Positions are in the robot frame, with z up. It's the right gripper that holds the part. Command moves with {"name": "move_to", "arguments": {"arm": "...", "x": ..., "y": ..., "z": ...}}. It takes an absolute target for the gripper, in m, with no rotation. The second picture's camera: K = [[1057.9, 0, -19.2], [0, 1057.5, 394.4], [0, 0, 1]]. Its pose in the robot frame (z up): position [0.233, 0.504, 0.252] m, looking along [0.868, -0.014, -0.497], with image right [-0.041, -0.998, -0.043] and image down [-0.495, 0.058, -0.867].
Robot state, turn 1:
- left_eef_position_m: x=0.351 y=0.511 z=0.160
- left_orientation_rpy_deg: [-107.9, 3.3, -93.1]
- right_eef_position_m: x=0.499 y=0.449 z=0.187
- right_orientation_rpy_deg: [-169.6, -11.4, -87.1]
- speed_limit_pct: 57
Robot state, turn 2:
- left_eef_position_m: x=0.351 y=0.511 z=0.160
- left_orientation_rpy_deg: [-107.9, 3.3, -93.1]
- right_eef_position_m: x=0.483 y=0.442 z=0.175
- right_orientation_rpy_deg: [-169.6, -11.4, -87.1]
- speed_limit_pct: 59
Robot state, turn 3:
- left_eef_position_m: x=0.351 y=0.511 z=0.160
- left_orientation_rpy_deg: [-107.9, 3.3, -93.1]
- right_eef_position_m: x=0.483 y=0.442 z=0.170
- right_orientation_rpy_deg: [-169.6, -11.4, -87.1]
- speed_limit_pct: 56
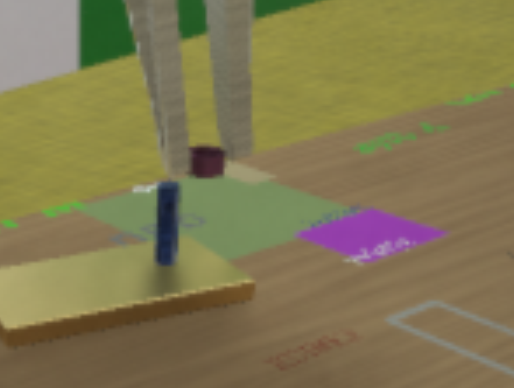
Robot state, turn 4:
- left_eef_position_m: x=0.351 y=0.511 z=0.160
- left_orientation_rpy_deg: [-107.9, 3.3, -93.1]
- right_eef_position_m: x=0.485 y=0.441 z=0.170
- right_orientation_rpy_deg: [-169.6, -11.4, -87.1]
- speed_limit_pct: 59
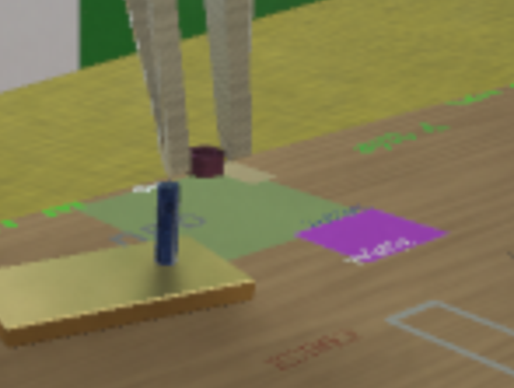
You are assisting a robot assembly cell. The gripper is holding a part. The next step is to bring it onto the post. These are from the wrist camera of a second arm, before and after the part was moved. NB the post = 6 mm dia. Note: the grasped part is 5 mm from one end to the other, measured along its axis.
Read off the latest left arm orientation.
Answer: [-107.9, 3.3, -93.1]
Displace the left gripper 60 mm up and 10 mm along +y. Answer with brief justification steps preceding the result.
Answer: Now at x=0.351 y=0.511 z=0.160
Move by x=0.000 y=0.010 z=0.060
x: 0.351 + 0.000 = 0.351
y: 0.511 + 0.010 = 0.521
z: 0.160 + 0.060 = 0.220
So: {"name": "move_to", "arguments": {"arm": "left", "x": 0.351, "y": 0.521, "z": 0.220}}
